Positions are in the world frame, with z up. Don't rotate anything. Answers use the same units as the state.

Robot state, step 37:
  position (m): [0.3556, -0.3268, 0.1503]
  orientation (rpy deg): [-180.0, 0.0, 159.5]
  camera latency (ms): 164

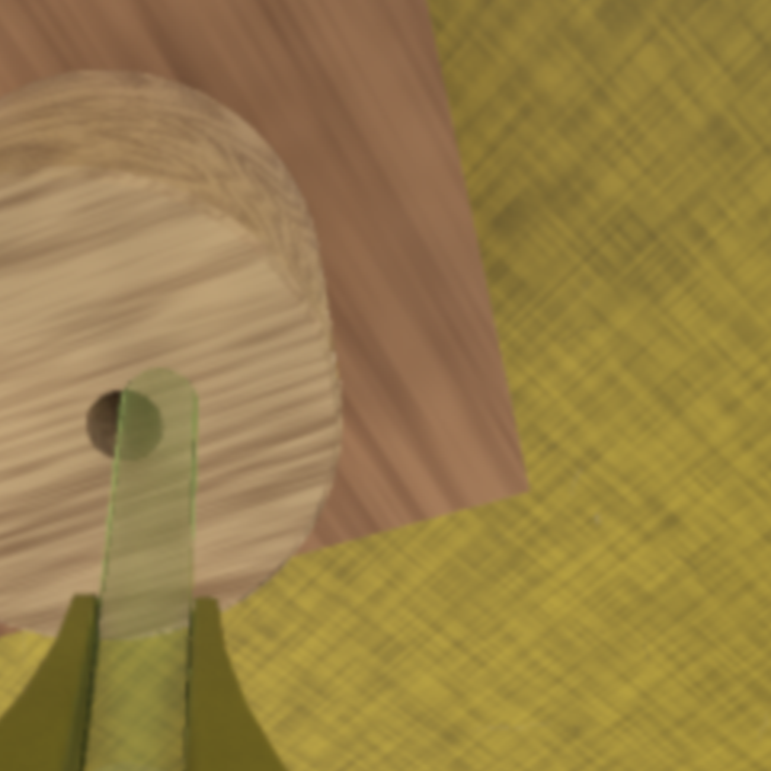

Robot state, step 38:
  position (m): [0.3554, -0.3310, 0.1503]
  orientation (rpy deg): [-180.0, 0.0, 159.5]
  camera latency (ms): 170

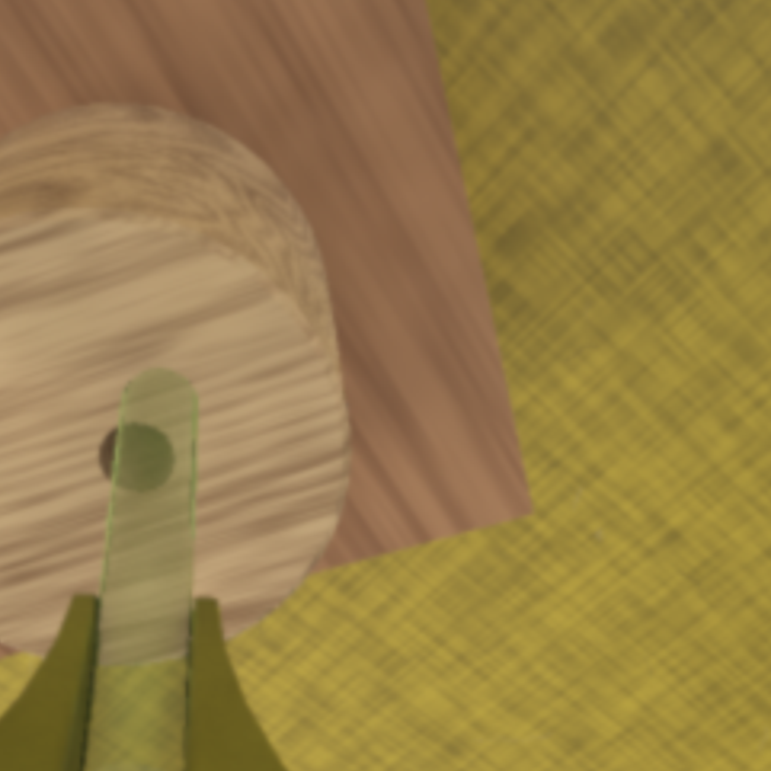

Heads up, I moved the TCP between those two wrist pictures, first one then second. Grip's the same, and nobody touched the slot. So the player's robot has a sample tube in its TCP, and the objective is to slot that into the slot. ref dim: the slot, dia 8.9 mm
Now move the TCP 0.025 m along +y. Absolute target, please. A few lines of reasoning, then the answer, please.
Now at [0.3554, -0.3310, 0.1503]
Move by [0.0000, 0.0250, 0.0000]
x: 0.3554 + 0.0000 = 0.3554
y: -0.3310 + 0.0250 = -0.3060
z: 0.1503 + 0.0000 = 0.1503
Final answer: [0.3554, -0.3060, 0.1503]
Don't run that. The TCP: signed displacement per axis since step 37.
[-0.0002, -0.0042, 0.0000]
